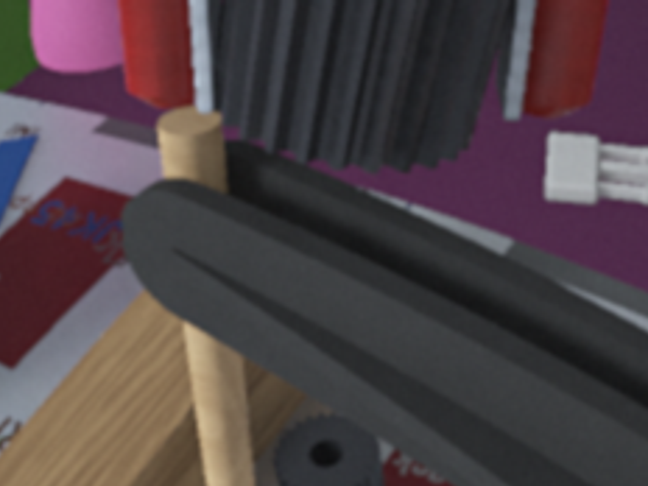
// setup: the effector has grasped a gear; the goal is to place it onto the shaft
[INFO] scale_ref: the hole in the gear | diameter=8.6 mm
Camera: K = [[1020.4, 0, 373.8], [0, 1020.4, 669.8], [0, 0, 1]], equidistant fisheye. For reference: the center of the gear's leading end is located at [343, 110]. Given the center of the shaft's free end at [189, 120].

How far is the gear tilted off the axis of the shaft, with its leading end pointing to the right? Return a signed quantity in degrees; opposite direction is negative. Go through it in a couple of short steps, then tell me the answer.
Leading end at [343, 110]
10 mm back along its center line: [360, 22]
If it were straight, that would be at [343, 22]
The difference has a component of 16.7 px to the right
At about 10.48 px/mm, that's 16.7 / 10.48 = 1.6 mm
Its rear end leans asin(1.6 / 10) = 9° that way, so its leading end points to the left
=> -9
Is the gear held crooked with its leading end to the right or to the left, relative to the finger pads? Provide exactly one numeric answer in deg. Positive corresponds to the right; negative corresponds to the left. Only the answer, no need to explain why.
-8
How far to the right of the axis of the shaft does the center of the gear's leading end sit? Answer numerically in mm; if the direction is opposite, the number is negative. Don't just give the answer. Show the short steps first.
Leading end at [343, 110], shaft at [189, 120]
Gap along the axis ≈ 4.4 mm
Pushed straight on, it lands at [342, 146]
Its miss has a component of 152.0 px to the right
Scale that way ≈ 9.45 px/mm
Offset = 152.0 / 9.45 = 16.1 mm
=> 16.1
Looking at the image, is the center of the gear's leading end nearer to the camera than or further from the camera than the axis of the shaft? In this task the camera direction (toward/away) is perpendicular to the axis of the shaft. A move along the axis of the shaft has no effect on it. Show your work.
Leading end at [343, 110], shaft at [189, 120]
Gap along the axis ≈ 4.4 mm
Pushed straight on, it lands at [342, 146]
Its miss has a component of 35.5 px nearer to the camera
Scale that way ≈ 4.24 px/mm
Offset = 35.5 / 4.24 = 8.4 mm
=> nearer
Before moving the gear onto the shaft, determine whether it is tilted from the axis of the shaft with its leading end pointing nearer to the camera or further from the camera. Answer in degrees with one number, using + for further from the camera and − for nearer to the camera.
-1
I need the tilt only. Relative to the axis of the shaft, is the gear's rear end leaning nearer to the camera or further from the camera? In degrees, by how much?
further, 1°
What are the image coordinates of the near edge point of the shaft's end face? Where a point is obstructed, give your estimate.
[188, 134]
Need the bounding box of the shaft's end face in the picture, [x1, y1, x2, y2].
[157, 106, 221, 135]
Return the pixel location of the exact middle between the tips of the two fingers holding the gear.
[359, 94]
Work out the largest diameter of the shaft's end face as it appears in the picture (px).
64 px
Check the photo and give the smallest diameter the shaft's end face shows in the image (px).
28 px
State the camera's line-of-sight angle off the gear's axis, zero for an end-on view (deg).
65°
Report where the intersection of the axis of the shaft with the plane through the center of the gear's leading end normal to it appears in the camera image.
[186, 85]
